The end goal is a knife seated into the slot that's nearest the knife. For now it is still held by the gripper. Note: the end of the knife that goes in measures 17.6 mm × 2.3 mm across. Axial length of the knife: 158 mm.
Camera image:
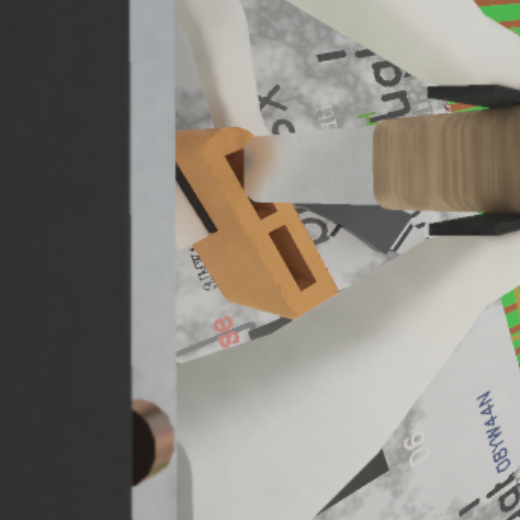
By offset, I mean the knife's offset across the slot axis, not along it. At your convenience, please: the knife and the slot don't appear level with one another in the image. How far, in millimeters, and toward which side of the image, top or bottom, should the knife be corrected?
Toward the bottom, 4.1 mm
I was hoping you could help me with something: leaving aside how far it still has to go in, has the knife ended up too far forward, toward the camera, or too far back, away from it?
forward
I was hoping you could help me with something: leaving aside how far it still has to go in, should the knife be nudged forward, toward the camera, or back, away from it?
back
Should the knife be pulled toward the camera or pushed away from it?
pushed
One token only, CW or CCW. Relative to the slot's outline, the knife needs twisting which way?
CCW
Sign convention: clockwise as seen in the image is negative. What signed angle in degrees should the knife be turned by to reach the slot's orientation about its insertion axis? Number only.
26
